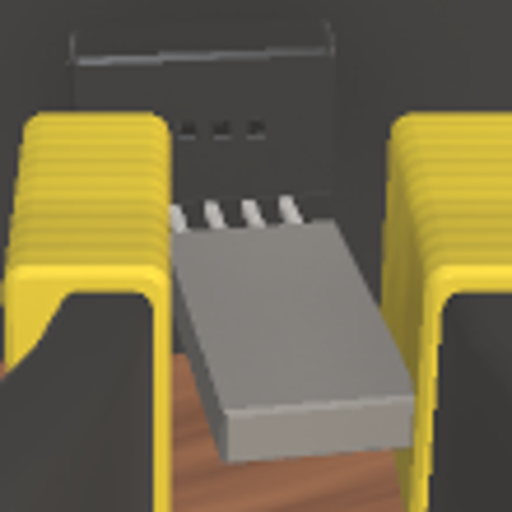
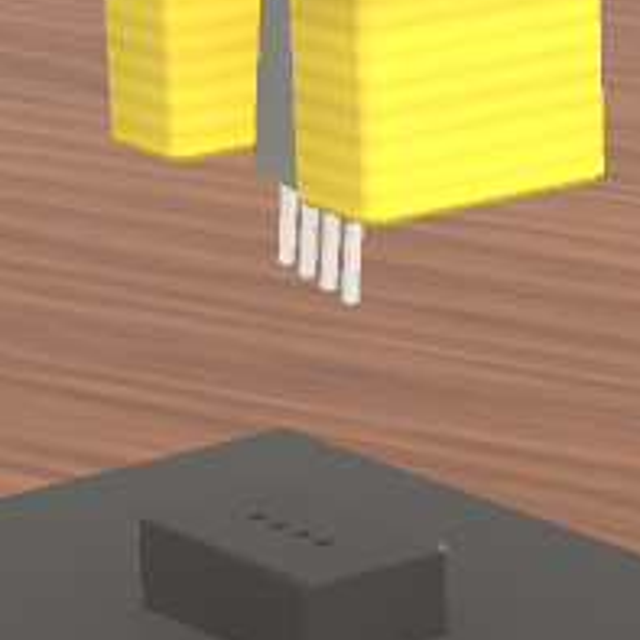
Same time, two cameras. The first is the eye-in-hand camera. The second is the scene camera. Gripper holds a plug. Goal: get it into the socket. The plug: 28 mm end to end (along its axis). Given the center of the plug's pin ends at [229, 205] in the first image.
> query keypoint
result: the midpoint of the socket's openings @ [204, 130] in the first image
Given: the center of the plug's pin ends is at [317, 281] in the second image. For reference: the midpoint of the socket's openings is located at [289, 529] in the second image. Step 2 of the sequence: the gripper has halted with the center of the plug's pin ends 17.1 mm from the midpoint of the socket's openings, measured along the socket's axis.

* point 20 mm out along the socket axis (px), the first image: [210, 255]
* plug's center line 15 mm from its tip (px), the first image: [273, 315]
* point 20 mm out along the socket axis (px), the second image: [276, 240]
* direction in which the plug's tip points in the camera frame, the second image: [-0.05, 0.91, 0.40]
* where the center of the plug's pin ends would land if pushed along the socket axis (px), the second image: [328, 527]
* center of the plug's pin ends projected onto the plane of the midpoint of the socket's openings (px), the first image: [222, 102]

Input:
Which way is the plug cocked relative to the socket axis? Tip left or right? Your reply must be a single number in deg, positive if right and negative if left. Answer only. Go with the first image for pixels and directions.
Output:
-9

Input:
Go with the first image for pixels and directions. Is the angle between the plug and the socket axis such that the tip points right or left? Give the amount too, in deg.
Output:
9° left

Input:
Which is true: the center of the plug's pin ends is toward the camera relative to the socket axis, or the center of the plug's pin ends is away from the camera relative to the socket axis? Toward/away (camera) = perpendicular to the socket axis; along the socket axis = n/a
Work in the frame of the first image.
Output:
toward

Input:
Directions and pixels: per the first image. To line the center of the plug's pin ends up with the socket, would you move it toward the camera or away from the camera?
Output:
away

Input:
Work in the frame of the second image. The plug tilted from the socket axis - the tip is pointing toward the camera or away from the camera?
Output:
away

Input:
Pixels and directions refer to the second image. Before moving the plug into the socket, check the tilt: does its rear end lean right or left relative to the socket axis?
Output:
right

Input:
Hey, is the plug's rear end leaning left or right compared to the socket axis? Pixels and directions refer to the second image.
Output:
right

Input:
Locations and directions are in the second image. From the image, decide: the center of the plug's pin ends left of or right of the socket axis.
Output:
right

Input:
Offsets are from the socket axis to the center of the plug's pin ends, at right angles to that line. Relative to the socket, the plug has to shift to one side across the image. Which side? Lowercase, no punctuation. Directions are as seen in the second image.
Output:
left
